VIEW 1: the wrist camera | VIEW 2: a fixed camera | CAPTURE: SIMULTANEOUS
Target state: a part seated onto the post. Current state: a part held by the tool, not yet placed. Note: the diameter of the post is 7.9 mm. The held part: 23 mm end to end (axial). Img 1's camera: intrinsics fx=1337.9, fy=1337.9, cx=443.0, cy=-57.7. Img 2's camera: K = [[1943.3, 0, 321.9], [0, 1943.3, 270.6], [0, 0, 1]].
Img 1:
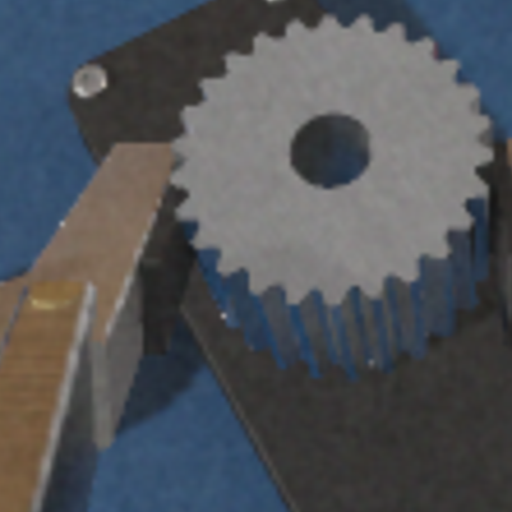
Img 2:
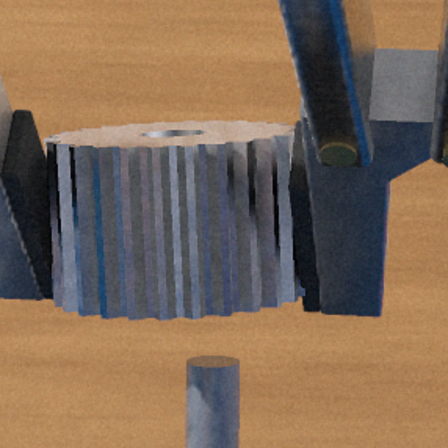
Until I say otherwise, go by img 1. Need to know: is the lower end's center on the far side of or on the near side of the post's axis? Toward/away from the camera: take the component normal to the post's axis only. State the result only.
Near side

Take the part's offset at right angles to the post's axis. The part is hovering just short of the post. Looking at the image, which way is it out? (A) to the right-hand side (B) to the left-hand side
B

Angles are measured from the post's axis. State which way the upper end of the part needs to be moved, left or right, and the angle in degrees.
Right, 2.9 degrees

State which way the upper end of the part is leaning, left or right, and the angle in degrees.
Left, 2.9 degrees
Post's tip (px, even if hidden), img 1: [378, 217]
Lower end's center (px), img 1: [349, 237]
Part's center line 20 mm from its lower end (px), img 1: [334, 163]
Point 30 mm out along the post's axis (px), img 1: [374, 108]
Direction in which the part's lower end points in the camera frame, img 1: [0.03, 0.60, 0.80]
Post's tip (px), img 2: [213, 361]
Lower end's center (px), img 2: [181, 295]
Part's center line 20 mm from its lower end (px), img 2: [174, 156]
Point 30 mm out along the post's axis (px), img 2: [214, 159]
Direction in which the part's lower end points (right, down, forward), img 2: [0.03, 0.98, 0.17]
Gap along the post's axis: 1.13 cm
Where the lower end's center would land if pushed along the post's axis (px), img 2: [180, 372]
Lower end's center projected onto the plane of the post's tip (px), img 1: [352, 272]
